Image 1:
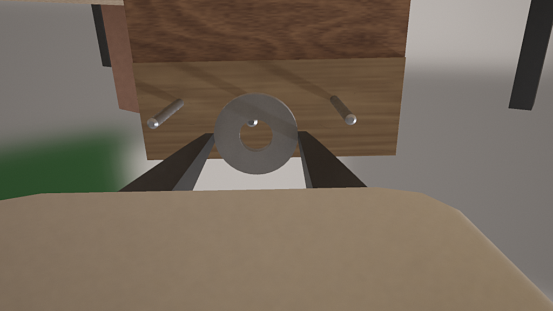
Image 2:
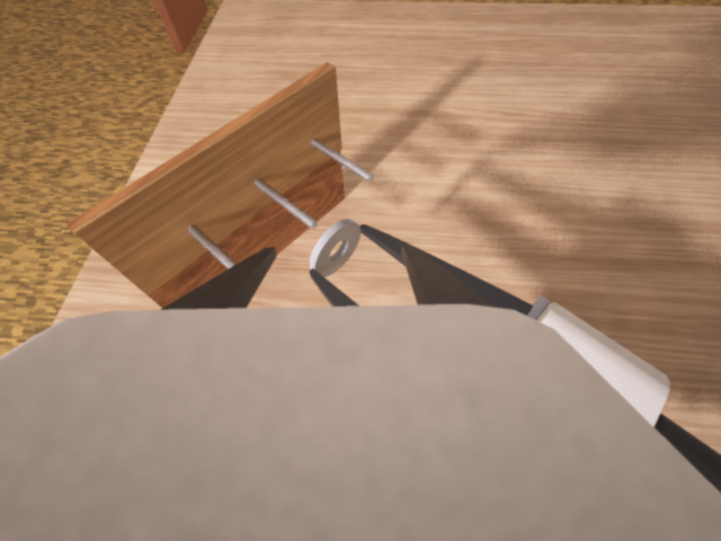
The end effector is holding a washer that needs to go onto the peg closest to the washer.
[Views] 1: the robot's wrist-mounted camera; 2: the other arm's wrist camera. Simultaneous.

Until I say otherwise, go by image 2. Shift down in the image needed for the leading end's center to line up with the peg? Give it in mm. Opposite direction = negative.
-3

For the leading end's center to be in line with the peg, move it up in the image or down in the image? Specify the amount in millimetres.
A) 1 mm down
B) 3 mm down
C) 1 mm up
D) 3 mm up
D

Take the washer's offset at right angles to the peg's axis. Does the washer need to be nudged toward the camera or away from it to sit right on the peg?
Away from it

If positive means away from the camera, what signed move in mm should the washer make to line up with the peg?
+2 mm
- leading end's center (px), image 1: (256, 133)
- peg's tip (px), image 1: (251, 122)
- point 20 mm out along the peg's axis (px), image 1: (248, 132)
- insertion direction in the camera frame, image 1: [0.00, -0.34, 0.94]
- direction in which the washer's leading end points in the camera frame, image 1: [0.00, -0.34, 0.94]
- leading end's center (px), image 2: (333, 246)
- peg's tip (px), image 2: (315, 226)
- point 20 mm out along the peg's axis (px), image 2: (337, 242)
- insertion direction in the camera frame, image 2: [-0.74, -0.58, 0.35]
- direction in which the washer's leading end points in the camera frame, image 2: [-0.74, -0.58, 0.35]
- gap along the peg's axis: 21 mm
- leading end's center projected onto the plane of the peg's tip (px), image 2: (311, 229)
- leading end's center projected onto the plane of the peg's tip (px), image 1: (258, 123)
